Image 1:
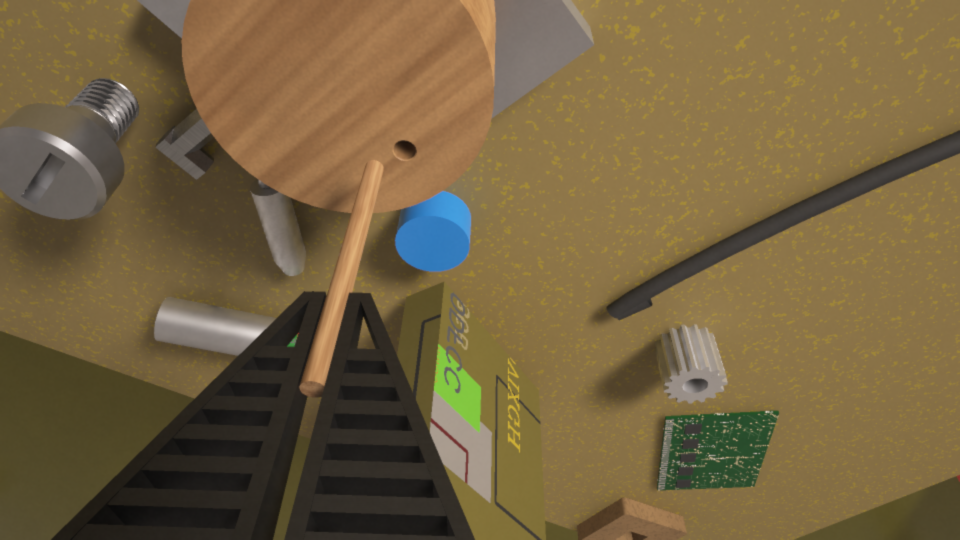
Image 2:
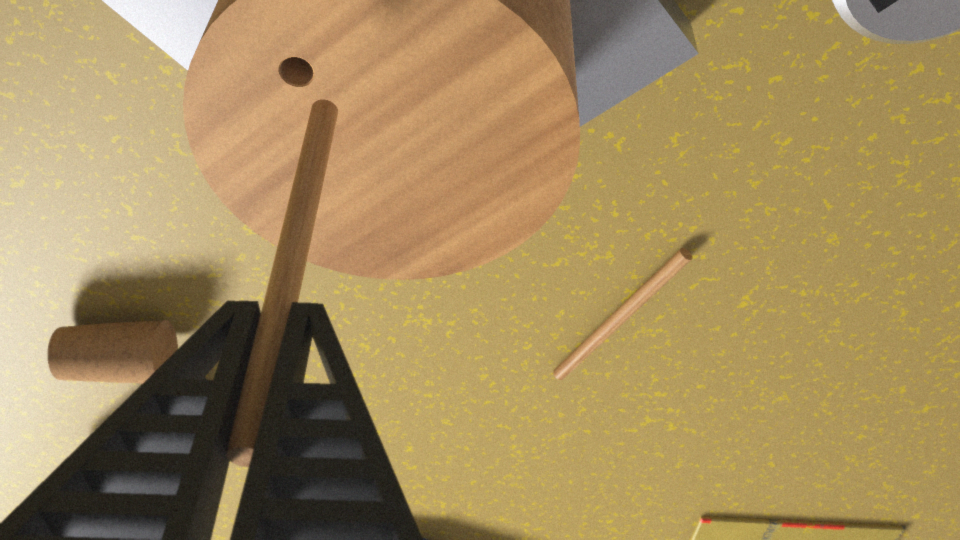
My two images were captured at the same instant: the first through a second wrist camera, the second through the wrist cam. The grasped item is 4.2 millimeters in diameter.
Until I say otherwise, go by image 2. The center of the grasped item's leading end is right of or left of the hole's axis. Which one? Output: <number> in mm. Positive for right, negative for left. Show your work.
Tip at (324, 110), hole at (296, 71)
Gap along the axis ≈ 8.8 mm
Pushed straight in, it lands at (332, 78)
Its miss has a component of 36.6 px right
Scale that way ≈ 6.36 px/mm
Offset = 36.6 / 6.36 = 5.8 mm
Answer: 5.8
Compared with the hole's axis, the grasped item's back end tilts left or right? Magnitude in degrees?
Right, 1°
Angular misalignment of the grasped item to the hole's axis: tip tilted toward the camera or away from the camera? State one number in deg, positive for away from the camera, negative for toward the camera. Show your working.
Tip at (324, 110)
50 mm back along its center line: (264, 372)
If it were straight, that would be at (261, 365)
The difference has a component of 6.2 px away from the camera
At about 5.11 px/mm, that's 6.2 / 5.11 = 1.2 mm
Its back end leans asin(1.2 / 50) = 1° that way, so its tip points toward the camera
Answer: -1
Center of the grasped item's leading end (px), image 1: (374, 167)
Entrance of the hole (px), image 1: (404, 150)
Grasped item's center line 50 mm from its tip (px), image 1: (328, 333)
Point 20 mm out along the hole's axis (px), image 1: (394, 202)
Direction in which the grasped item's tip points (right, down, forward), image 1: [0.03, -0.67, 0.74]
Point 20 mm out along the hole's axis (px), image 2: (273, 149)
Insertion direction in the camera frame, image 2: [0.03, -0.72, 0.69]
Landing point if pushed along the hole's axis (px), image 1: (380, 146)
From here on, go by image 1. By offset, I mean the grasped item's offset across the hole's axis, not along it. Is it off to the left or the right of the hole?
left
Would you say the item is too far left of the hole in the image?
Yes
